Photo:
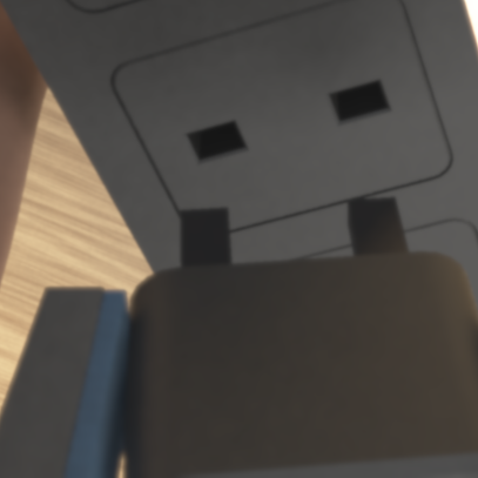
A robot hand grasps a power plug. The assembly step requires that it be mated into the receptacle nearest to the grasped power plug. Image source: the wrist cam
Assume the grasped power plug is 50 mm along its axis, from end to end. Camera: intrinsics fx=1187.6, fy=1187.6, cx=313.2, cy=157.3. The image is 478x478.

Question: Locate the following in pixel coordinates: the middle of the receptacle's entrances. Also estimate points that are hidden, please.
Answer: (286, 122)

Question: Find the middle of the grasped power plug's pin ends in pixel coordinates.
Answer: (288, 212)

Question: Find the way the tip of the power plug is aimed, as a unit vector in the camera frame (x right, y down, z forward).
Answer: [-0.10, -0.59, 0.80]

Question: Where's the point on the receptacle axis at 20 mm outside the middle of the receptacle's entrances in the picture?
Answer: (286, 211)

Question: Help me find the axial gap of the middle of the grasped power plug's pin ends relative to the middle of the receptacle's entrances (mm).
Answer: 20.3 mm

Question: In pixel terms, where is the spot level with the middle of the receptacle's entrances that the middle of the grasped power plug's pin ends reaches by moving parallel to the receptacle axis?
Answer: (287, 122)

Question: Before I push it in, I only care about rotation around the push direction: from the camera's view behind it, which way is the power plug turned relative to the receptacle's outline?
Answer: Clockwise

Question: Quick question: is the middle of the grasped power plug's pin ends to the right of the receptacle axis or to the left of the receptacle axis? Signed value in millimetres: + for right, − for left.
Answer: 0.2

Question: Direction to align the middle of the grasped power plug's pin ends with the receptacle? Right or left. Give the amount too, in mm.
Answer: left, 0.2 mm

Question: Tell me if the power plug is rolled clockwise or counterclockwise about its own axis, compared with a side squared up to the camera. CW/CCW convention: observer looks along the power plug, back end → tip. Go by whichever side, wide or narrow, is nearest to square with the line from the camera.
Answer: clockwise
